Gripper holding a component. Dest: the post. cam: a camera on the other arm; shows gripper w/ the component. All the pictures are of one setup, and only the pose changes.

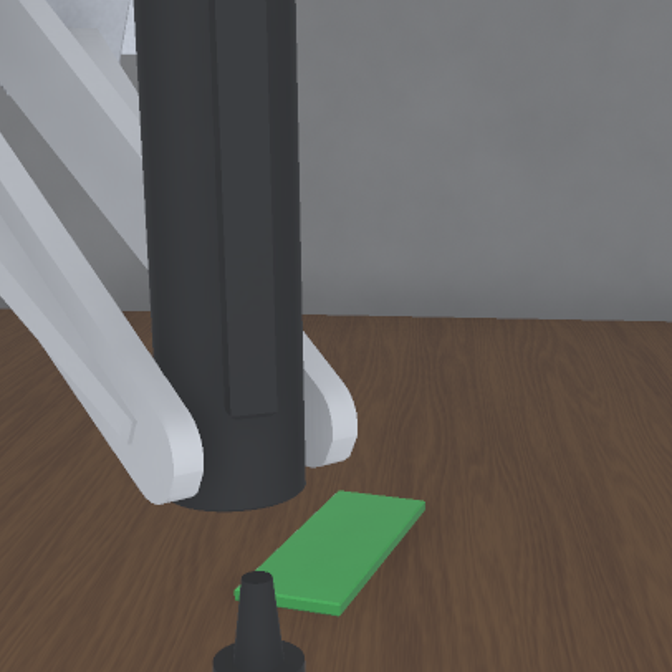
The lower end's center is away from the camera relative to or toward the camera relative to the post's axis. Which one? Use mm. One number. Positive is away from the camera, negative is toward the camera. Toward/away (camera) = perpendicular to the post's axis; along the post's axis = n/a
-2.8
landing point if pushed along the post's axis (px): (236, 589)

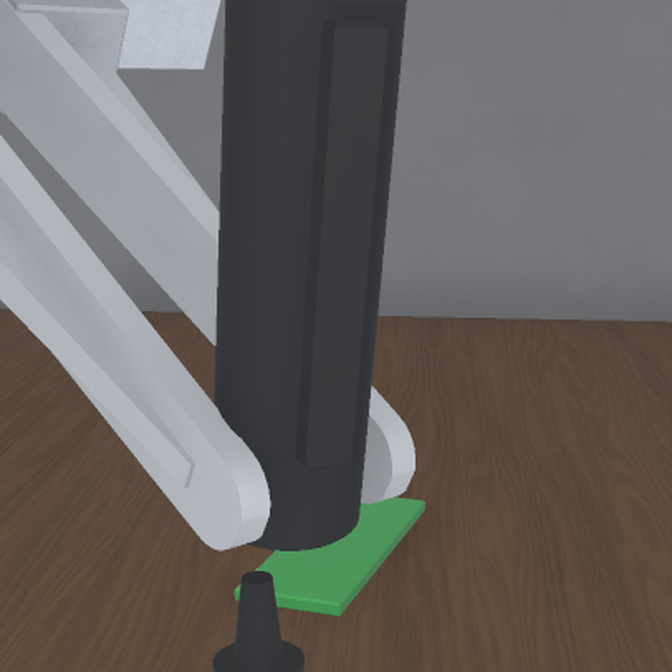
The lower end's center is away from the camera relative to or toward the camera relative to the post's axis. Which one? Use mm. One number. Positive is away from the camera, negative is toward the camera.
-7.9
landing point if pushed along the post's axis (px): (287, 607)

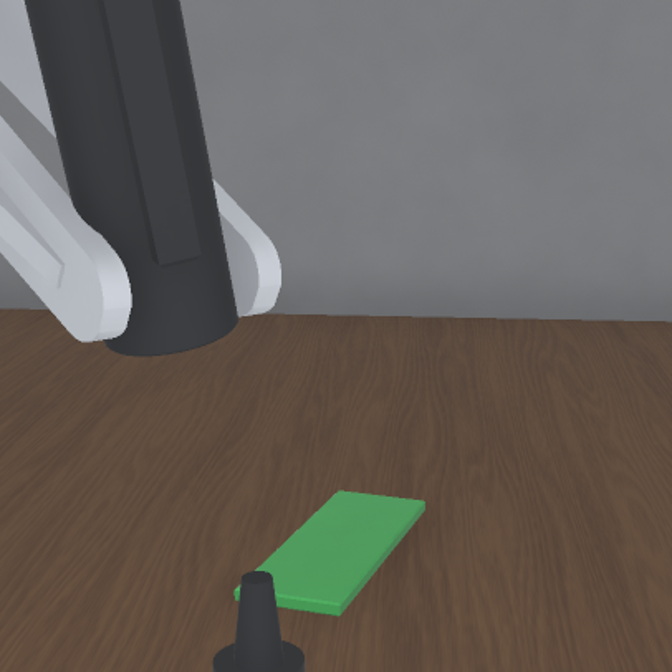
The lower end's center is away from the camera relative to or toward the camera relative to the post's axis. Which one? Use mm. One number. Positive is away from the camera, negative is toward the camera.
12.3
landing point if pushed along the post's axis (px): (181, 538)

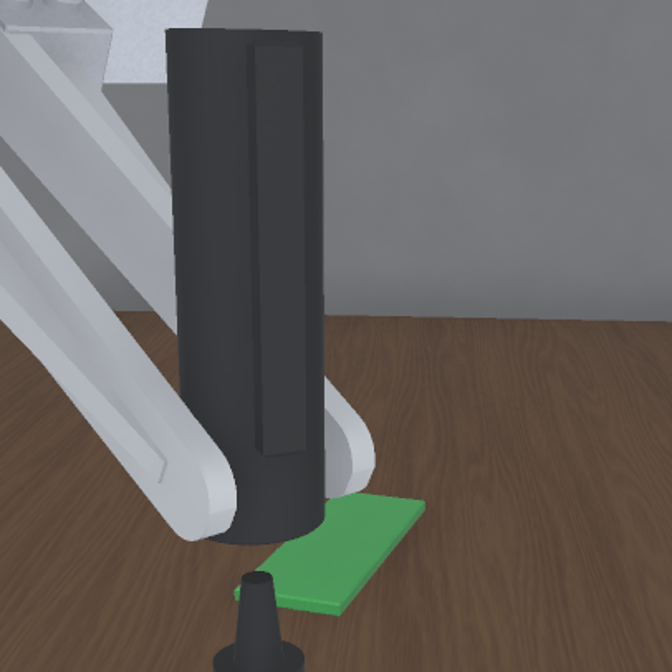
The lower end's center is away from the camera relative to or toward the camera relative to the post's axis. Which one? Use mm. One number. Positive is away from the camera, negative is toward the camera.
0.0
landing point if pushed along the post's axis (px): (257, 577)

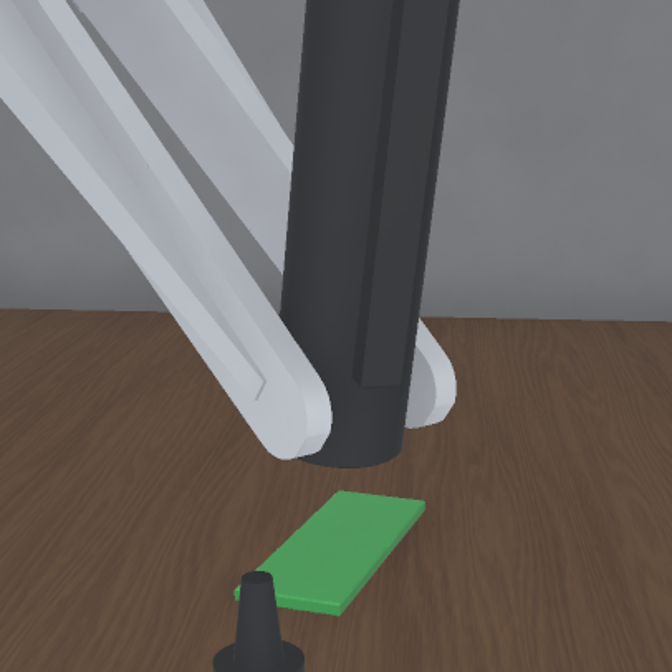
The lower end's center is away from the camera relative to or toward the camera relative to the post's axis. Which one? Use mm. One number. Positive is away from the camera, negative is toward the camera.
6.9
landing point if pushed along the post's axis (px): (336, 550)

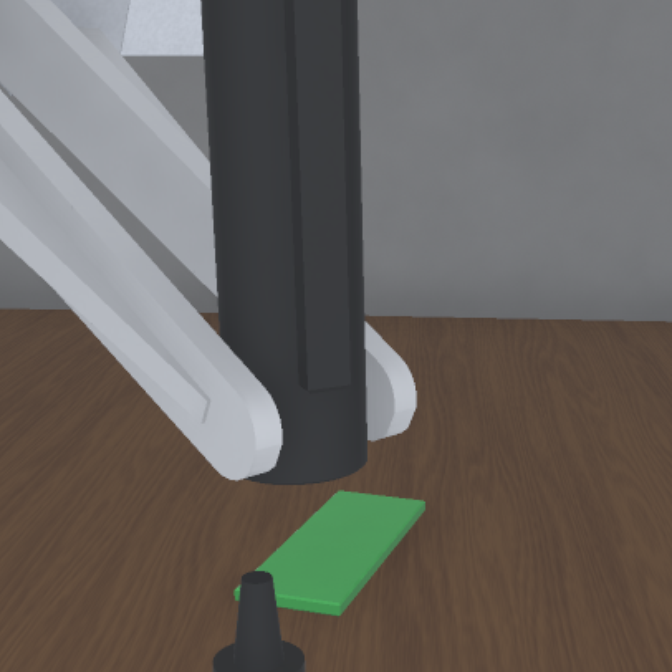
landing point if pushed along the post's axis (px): (299, 576)

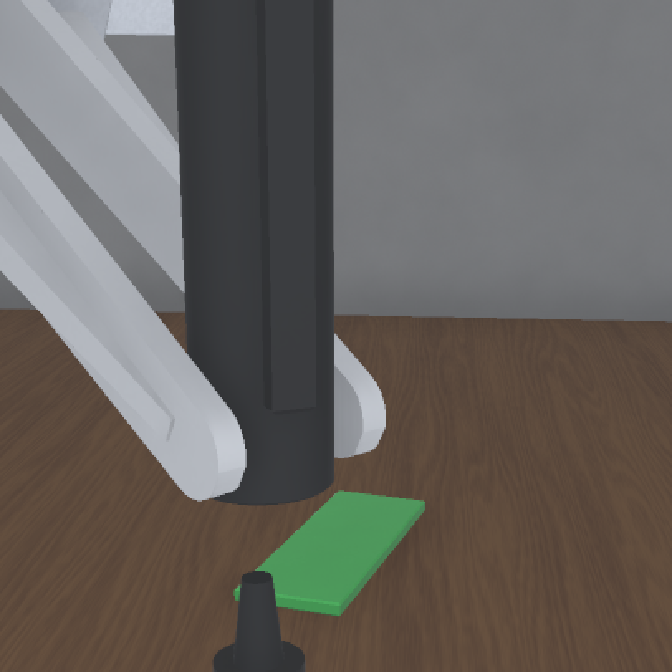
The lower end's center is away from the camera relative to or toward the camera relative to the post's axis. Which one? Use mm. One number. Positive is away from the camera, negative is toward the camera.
-1.3
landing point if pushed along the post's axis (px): (265, 581)

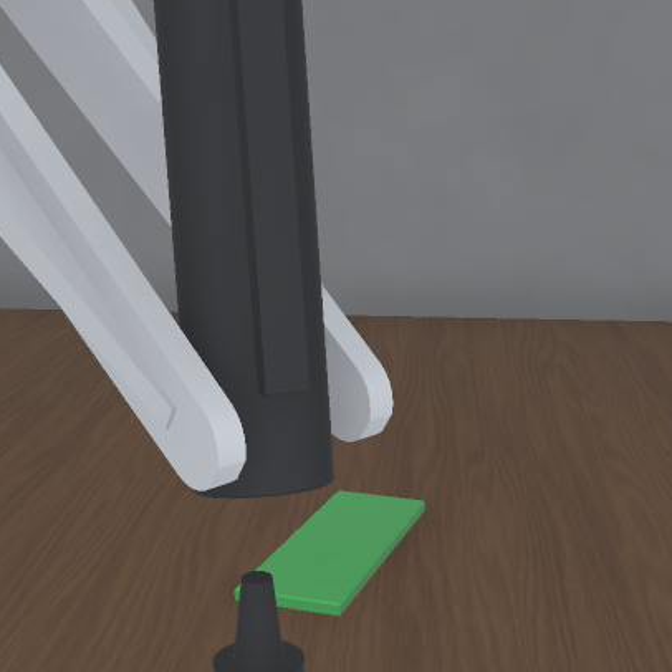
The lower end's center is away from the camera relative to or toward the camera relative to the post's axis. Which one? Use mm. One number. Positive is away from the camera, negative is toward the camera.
-1.4
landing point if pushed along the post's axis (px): (266, 582)
